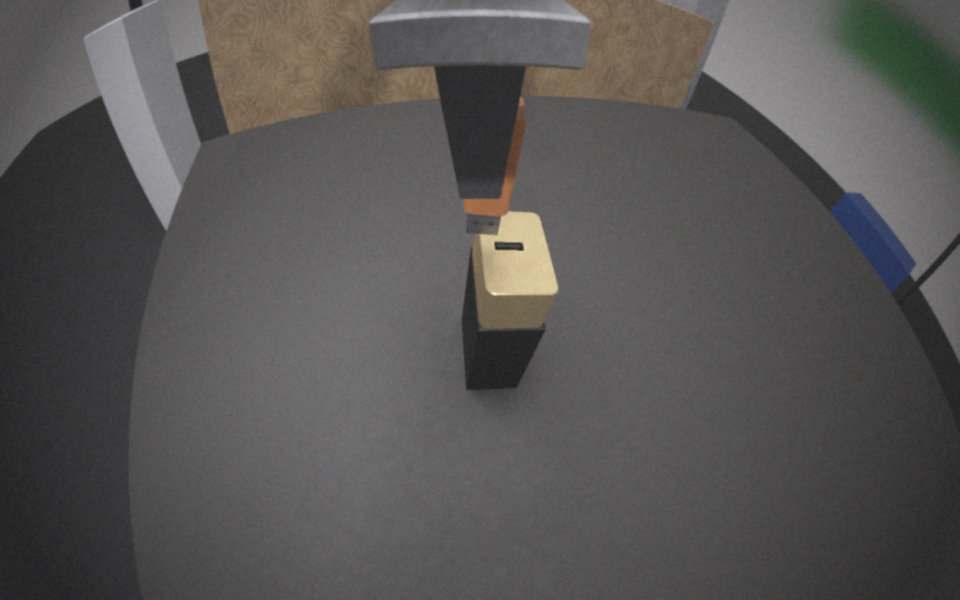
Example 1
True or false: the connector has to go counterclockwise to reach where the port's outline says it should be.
True.

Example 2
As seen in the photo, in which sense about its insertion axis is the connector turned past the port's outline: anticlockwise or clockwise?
clockwise

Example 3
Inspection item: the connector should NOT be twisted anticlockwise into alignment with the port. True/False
False

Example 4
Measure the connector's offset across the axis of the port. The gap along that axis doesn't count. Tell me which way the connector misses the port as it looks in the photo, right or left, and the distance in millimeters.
Left, 12 millimeters

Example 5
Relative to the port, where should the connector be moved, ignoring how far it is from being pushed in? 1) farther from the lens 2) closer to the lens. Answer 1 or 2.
1
